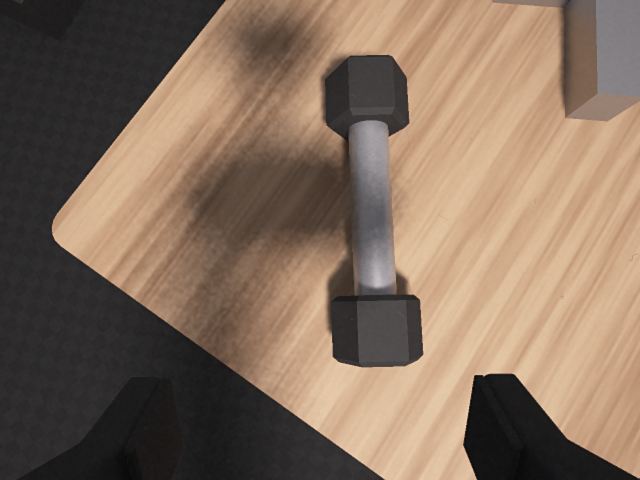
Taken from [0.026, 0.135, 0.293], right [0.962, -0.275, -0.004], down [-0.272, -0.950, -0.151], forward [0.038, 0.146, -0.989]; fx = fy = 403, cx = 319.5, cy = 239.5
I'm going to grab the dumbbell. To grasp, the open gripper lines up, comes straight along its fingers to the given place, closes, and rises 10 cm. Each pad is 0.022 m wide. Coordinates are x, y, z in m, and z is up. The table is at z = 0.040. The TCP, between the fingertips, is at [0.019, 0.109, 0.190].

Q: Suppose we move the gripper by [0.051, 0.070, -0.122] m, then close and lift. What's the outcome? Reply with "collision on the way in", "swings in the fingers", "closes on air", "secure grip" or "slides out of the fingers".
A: secure grip
